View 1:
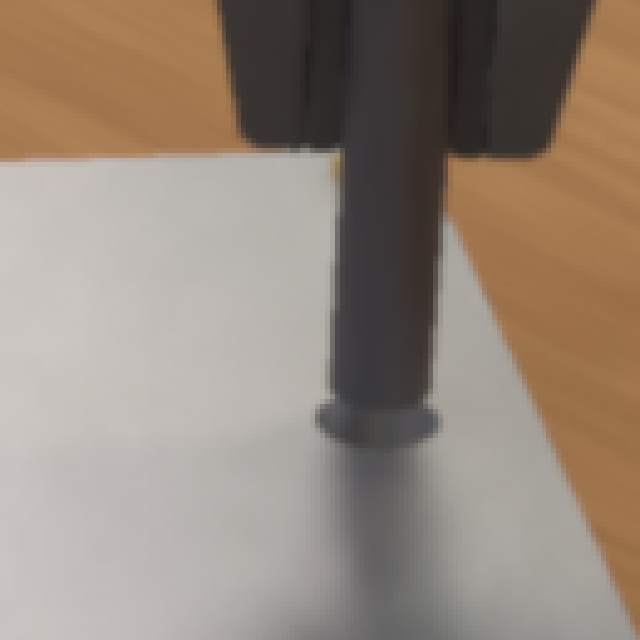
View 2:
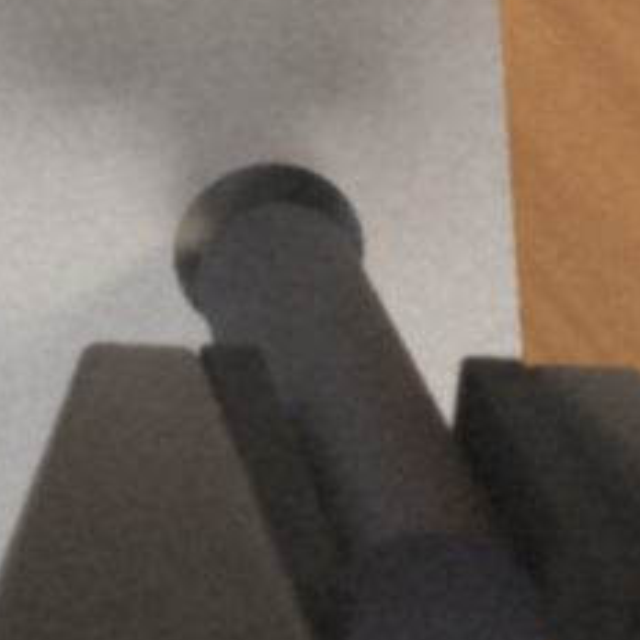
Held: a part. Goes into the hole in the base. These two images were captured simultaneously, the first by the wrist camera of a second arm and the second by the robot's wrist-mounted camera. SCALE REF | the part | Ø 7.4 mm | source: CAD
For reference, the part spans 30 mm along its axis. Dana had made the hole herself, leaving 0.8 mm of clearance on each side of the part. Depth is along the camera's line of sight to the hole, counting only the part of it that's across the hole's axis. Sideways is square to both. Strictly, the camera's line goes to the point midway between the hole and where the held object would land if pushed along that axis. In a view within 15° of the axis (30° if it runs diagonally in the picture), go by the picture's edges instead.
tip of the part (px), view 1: [379, 386]
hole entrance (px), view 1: [377, 419]
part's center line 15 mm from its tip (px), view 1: [392, 182]
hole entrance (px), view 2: [268, 252]
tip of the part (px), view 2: [277, 278]
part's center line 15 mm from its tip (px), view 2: [338, 423]
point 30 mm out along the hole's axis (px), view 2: [410, 586]
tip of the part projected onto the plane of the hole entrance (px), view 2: [268, 256]
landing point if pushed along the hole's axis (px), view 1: [377, 421]
